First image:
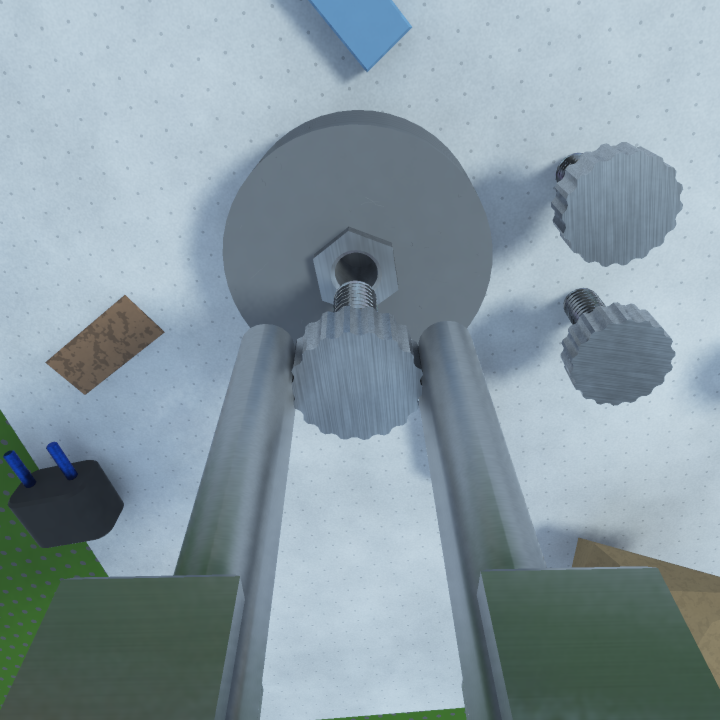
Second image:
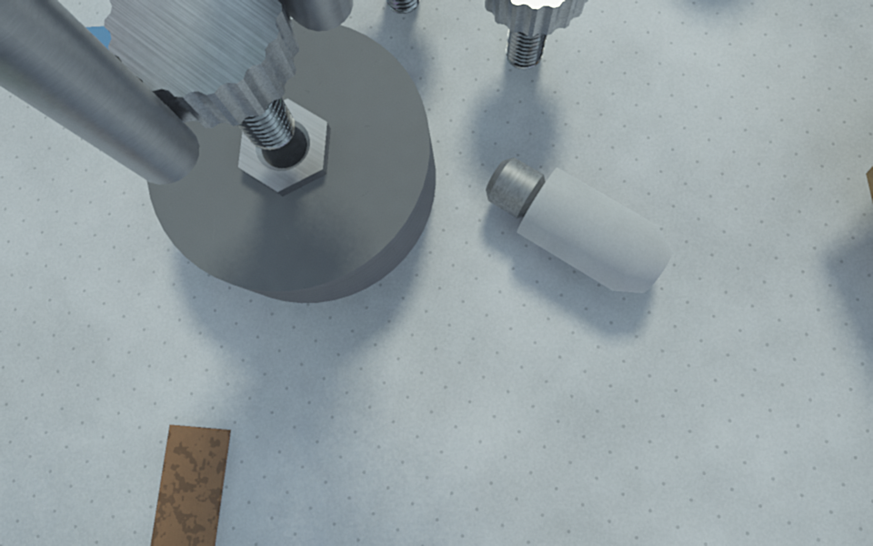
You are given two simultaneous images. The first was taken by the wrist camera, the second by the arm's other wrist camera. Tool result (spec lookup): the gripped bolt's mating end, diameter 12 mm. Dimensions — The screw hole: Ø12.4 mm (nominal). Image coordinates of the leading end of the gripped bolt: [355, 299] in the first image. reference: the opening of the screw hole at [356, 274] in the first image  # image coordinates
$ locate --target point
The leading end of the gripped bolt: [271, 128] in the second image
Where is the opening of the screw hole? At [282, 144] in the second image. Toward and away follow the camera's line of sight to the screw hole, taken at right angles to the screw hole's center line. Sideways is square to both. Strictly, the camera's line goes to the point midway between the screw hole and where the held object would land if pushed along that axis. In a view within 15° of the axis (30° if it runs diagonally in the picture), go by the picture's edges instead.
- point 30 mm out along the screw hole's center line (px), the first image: [351, 323]
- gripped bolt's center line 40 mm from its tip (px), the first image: [356, 388]
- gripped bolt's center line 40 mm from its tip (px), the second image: [194, 17]
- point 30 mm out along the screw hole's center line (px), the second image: [230, 82]
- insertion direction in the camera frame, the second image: [0.07, 0.18, 0.98]
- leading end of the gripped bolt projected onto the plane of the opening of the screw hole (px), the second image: [288, 148]
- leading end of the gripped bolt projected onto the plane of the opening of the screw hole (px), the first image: [356, 281]
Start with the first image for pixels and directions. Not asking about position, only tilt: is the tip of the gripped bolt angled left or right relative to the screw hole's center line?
left
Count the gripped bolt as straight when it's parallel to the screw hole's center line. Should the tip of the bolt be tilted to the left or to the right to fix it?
The tip should be tilted to the right.
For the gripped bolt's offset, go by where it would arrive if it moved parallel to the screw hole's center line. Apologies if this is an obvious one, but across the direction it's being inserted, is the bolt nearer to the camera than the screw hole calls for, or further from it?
further
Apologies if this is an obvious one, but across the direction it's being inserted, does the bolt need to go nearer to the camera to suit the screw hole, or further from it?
nearer
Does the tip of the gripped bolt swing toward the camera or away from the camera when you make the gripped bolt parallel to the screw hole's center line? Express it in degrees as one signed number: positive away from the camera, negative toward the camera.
3
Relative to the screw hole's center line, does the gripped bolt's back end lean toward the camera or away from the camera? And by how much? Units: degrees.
away, 3°
